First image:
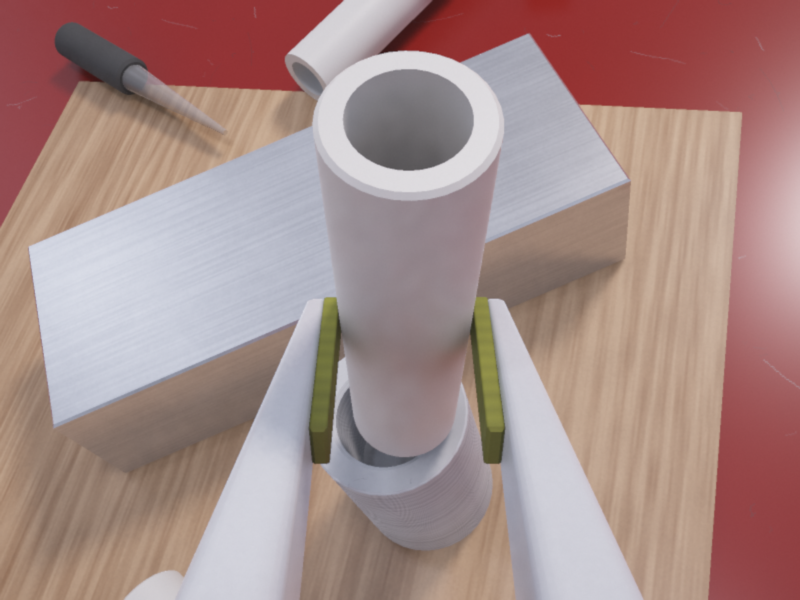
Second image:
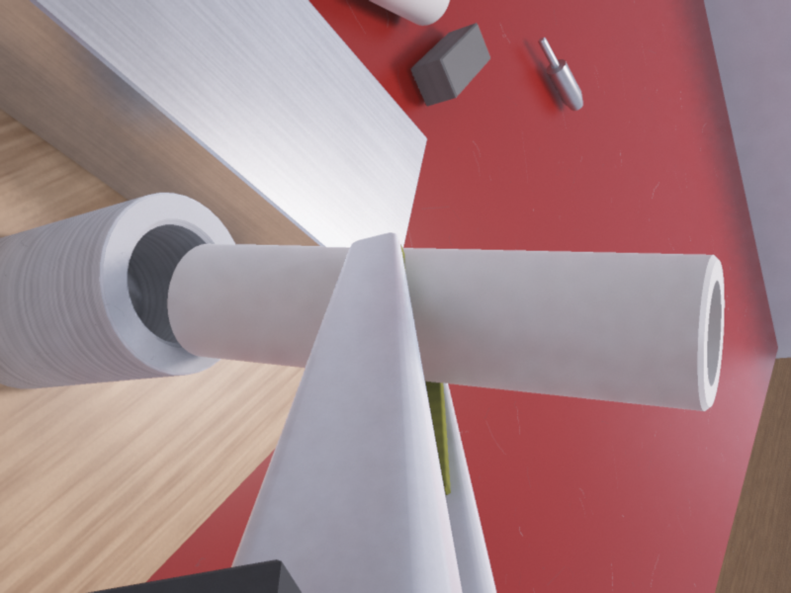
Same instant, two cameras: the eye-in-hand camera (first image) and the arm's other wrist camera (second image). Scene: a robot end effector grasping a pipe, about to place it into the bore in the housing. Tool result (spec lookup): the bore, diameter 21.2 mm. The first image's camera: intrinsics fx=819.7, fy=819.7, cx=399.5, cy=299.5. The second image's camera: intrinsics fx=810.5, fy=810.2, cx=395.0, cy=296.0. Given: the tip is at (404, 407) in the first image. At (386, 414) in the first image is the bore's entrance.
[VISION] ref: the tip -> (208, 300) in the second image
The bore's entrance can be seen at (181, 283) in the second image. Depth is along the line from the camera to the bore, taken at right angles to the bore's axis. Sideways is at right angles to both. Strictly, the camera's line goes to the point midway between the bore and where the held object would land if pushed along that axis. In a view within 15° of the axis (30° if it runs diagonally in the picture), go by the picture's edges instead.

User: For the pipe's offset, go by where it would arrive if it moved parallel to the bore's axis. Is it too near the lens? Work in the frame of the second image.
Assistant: No

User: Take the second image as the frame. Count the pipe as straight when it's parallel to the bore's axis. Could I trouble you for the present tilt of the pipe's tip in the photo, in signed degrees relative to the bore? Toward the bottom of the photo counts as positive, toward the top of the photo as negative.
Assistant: -10°

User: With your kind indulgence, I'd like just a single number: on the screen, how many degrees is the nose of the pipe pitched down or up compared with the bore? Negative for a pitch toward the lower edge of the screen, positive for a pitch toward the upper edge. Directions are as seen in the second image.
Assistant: +10°

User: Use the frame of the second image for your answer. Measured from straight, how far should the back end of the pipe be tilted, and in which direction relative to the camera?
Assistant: 5°, toward the camera
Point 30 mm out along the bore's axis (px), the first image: (348, 348)
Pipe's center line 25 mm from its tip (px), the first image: (405, 353)
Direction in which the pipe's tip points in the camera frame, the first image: [0.00, 0.47, 0.88]
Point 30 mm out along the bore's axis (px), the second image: (310, 258)
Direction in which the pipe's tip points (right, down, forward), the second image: [-0.88, -0.05, 0.47]
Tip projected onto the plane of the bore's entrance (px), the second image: (194, 302)
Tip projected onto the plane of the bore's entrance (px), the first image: (408, 413)
